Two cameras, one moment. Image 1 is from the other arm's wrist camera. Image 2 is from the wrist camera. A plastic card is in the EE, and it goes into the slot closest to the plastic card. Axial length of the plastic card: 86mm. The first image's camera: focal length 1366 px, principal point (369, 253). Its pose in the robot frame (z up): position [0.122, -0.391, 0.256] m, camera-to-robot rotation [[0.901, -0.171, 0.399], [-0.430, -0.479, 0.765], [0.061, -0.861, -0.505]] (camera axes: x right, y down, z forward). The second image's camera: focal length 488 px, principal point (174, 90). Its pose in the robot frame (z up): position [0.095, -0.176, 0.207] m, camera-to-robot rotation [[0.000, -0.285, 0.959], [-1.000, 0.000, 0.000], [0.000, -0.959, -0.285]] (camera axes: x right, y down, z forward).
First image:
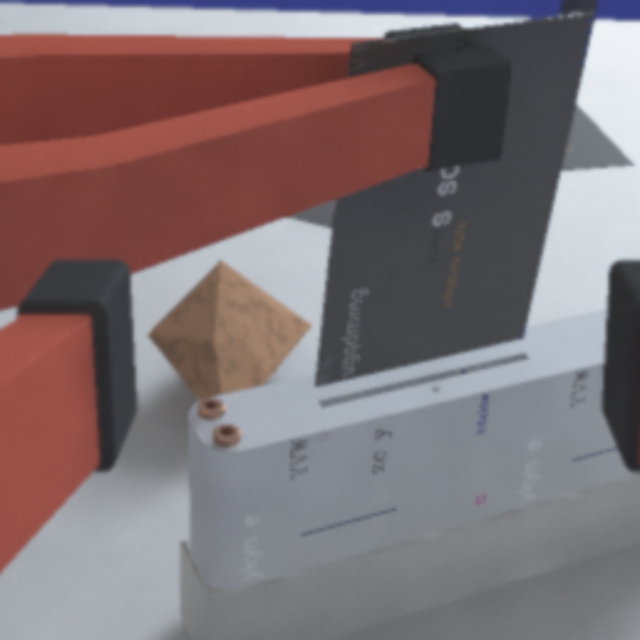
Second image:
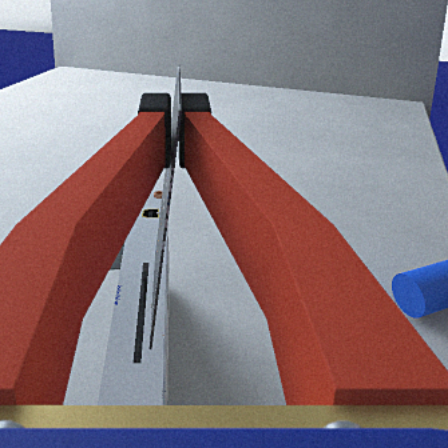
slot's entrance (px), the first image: (427, 379)
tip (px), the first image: (422, 361)
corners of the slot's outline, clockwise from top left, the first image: (317, 401), (524, 352), (530, 358), (322, 407)
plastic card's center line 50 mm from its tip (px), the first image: (452, 181)
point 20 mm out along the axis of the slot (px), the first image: (434, 308)
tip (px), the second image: (153, 294)
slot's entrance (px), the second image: (142, 306)
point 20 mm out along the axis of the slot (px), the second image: (141, 263)
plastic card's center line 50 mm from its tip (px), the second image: (167, 179)
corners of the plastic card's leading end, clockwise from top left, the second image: (155, 254), (157, 254), (151, 346), (149, 346)
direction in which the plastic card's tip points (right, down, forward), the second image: [-0.11, 0.95, 0.29]
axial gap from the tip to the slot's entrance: 9.5 mm
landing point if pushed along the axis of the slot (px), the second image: (154, 314)
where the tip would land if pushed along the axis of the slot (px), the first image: (419, 395)
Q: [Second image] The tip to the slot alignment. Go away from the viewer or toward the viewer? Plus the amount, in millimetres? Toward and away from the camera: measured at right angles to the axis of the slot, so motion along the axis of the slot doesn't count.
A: away, 5.0 mm
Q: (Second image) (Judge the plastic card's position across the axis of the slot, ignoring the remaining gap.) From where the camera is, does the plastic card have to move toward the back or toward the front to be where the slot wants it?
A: back
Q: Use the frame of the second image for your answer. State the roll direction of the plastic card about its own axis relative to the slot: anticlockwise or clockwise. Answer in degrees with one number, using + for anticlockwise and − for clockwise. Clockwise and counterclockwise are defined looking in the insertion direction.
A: 0
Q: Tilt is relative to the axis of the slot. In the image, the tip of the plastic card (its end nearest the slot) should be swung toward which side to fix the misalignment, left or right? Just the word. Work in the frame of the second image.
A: right
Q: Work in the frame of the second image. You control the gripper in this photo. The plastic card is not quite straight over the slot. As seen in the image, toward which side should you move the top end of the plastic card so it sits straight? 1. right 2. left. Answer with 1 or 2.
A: 2
